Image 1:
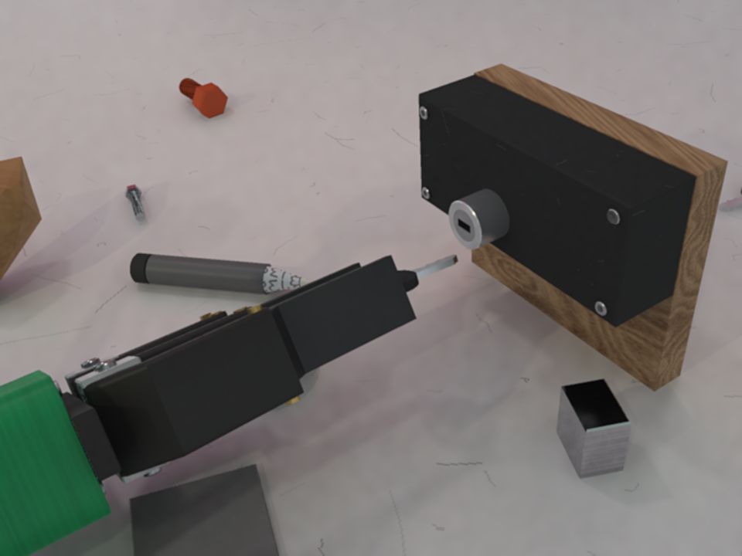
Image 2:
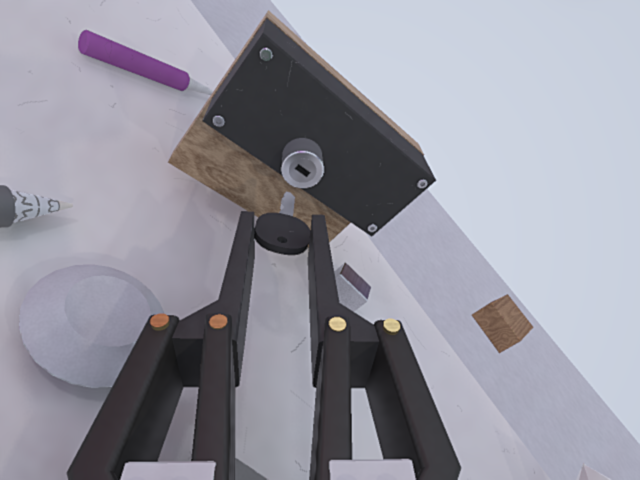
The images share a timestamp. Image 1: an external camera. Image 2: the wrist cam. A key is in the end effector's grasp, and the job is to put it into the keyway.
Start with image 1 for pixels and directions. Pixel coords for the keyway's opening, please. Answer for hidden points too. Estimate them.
(464, 225)
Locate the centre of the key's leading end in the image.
(455, 257)
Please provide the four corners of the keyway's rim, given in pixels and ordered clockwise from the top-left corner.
(457, 217), (470, 226), (470, 233), (457, 225)
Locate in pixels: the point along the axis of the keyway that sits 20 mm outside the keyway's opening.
(419, 245)
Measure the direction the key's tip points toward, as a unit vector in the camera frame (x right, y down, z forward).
[0.86, -0.34, 0.37]
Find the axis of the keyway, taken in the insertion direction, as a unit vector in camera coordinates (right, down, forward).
[0.83, -0.37, 0.41]
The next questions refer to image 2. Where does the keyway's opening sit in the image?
(302, 170)
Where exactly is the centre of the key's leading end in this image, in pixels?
(287, 194)
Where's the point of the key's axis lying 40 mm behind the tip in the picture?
(280, 248)
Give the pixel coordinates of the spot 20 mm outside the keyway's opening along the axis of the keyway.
(303, 194)
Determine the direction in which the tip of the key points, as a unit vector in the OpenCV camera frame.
[0.00, -0.60, 0.80]
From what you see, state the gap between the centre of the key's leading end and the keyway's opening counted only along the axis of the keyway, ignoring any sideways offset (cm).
0.44 cm
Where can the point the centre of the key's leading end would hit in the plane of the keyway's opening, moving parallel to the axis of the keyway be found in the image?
(287, 189)
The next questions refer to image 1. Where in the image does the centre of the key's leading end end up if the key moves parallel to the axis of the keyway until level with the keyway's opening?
(465, 253)
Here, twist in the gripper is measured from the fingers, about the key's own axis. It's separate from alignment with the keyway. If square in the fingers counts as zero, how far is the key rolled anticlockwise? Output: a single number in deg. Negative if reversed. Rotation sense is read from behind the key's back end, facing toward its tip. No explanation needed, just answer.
-10.6
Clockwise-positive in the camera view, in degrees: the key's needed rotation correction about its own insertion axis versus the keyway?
24.6°
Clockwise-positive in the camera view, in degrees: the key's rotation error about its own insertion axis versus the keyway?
-24.6°
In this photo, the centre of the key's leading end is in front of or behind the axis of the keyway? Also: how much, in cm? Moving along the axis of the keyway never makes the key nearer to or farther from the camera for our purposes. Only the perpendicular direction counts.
Behind, 0.73 cm
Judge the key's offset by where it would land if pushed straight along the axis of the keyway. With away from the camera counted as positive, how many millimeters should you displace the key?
-7.3 mm
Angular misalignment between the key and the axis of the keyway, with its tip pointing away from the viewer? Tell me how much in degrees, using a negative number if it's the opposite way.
-2.8
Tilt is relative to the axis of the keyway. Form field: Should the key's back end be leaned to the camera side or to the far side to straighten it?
The back end should be leaned 2.8° to the camera side.
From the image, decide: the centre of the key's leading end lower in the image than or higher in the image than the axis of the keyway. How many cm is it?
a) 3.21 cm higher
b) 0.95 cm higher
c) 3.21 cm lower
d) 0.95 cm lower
d
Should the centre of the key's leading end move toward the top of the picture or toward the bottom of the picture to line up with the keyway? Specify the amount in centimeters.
Up, 0.95 cm
